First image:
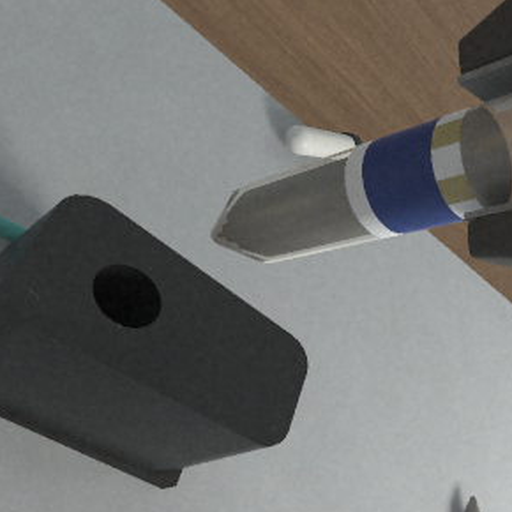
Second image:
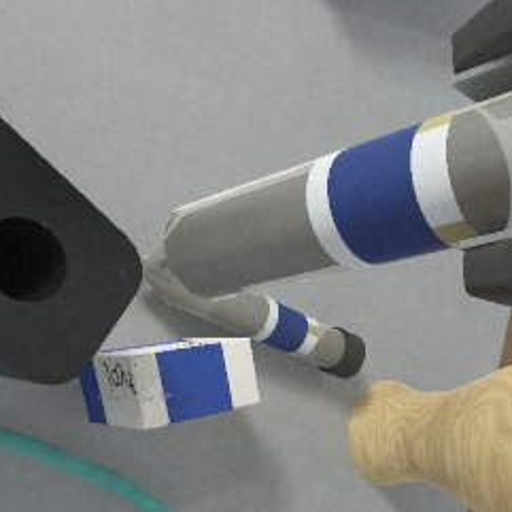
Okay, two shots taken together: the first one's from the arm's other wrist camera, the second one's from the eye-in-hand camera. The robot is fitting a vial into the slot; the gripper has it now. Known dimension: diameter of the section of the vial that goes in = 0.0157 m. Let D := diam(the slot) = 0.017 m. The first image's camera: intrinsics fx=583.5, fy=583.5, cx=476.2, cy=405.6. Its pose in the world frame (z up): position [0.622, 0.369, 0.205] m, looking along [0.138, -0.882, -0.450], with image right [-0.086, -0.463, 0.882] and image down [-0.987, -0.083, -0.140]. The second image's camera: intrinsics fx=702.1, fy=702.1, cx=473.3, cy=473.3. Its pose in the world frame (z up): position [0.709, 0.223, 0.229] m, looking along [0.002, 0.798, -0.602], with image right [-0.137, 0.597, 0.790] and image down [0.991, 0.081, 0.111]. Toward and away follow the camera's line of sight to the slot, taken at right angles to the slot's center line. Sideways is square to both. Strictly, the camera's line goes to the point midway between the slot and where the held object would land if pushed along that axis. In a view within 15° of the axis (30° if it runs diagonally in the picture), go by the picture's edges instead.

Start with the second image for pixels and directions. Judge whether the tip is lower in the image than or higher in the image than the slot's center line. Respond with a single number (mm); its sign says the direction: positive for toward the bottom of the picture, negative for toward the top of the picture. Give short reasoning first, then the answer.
Tip at (155, 267), slot at (25, 260)
Gap along the axis ≈ 42.1 mm
Pushed straight in, it lands at (33, 264)
Its miss has a component of 4.4 px toward the bottom of the picture
Scale that way ≈ 5.06 px/mm
Offset = 4.4 / 5.06 = 0.9 mm
Answer: 0.9

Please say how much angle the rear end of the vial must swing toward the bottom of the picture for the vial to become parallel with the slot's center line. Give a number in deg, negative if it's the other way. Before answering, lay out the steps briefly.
Tip at (155, 267)
50 mm back along its center line: (370, 206)
If it were straight, that would be at (368, 271)
The difference has a component of 65.9 px toward the top of the picture
At about 7.46 px/mm, that's 65.9 / 7.46 = 8.8 mm
Its rear end leans asin(8.8 / 50) = 10° that way, so its tip points toward the bottom of the picture
Answer: 10

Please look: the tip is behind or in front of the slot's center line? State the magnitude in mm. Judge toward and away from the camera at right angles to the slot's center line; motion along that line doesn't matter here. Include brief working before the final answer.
The second image: tip at (155, 267), slot at (25, 260)
The first image: tip at (218, 235), slot at (128, 296)
Let g be the gap along the axis, d the offset away from the second image's camera, and s the offset downward in the second image
s ≈ 0.9 mm
In the second image it looks 19.6 mm out along the axis: 0.43 g + 0.9 d - 0.01 s = 19.6
In the first image it looks 22.2 mm out along the axis: 0.55 g - 0.77 d + 0.33 s = 22.2
Solving: g = 42.1 mm, d = 1.7 mm
Answer: 1.7 mm behind
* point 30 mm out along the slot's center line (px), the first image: (194, 258)
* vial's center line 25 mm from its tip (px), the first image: (297, 214)
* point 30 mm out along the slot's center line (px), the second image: (107, 261)
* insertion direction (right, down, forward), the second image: [-0.84, -0.16, 0.52]
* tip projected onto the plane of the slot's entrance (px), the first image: (121, 293)
